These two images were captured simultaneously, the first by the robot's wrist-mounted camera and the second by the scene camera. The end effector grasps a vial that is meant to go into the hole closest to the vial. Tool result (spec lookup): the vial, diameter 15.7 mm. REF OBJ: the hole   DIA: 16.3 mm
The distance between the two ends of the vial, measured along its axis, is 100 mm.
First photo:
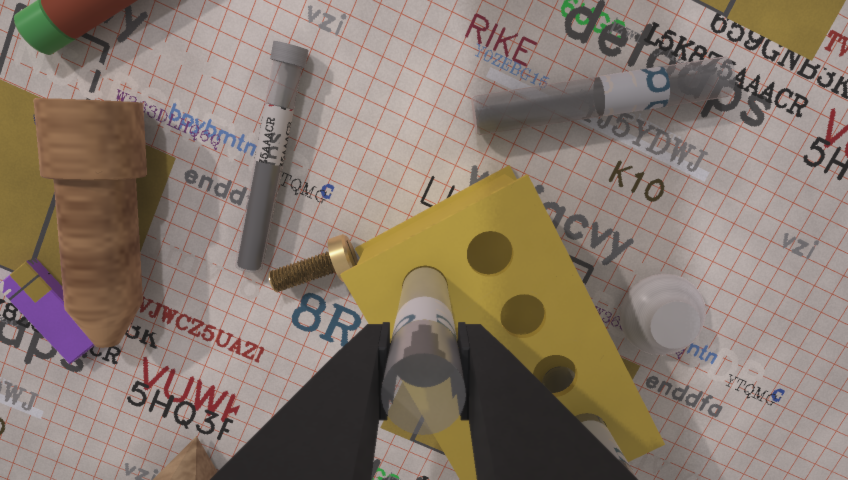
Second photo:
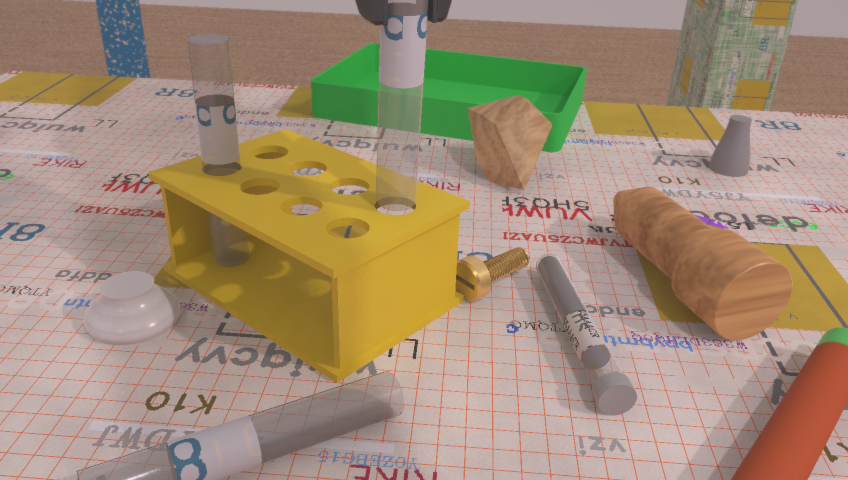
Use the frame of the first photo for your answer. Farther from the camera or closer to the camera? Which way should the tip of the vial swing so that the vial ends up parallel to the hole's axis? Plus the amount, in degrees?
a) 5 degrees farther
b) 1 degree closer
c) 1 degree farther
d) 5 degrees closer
d
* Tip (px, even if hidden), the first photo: (425, 289)
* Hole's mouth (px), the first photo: (425, 288)
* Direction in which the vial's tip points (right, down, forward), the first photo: [0.00, -0.11, 0.99]
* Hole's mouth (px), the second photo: (395, 205)
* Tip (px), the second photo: (395, 201)
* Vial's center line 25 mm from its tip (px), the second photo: (398, 143)
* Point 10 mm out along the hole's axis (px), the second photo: (395, 182)
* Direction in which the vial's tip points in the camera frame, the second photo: [-0.06, 0.84, 0.54]
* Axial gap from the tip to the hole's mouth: 1.8 mm
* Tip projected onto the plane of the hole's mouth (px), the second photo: (395, 205)
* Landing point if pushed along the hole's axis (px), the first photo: (425, 287)
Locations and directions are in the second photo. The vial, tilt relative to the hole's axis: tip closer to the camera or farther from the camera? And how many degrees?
4 degrees farther
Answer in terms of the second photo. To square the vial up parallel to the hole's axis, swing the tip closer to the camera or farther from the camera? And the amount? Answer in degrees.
4 degrees closer
